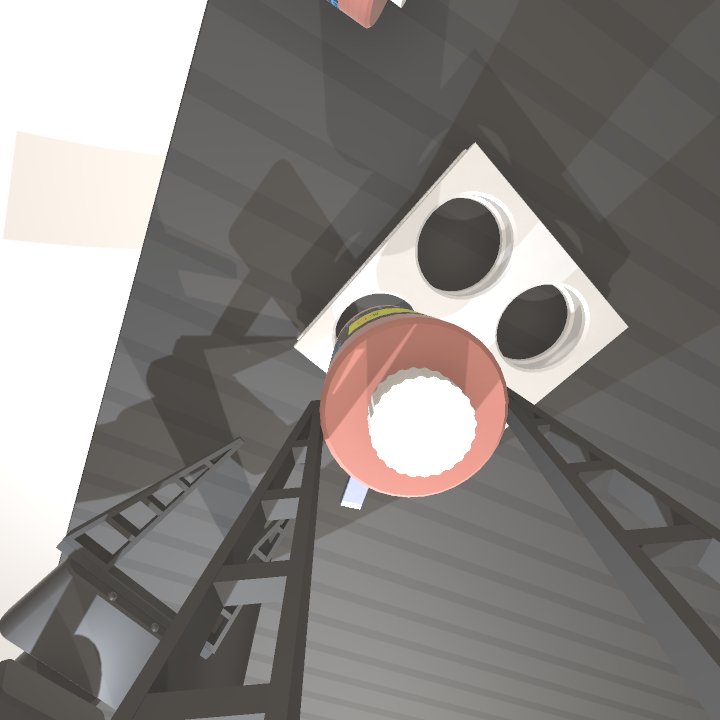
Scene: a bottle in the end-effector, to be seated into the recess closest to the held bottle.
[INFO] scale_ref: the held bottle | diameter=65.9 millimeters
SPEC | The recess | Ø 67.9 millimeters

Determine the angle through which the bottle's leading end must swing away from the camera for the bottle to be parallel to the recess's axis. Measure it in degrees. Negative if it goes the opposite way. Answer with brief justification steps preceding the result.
If it were straight, the bottle would be seen about 22° from end-on
It's seen about 13° from end-on
Its rear end leans 22 - 13 = 9° closer to the camera, so its leading end points farther from the camera
So: -9

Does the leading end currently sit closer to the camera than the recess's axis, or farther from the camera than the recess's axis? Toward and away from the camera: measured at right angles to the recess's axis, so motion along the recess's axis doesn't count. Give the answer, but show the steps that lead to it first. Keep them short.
Leading end at (385, 357), recess at (379, 338)
Gap along the axis ≈ 46.5 mm
Pushed straight in, it lands at (379, 335)
Its miss has a component of 2.6 px closer to the camera
Scale that way ≈ 1.25 px/mm
Offset = 2.6 / 1.25 = 2.1 mm
So: closer

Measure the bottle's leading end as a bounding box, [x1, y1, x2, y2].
[336, 308, 434, 404]

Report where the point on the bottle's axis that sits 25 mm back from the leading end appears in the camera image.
(390, 366)

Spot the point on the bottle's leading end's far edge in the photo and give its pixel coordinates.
(399, 402)

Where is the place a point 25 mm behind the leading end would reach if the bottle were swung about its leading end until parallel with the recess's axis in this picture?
(390, 374)
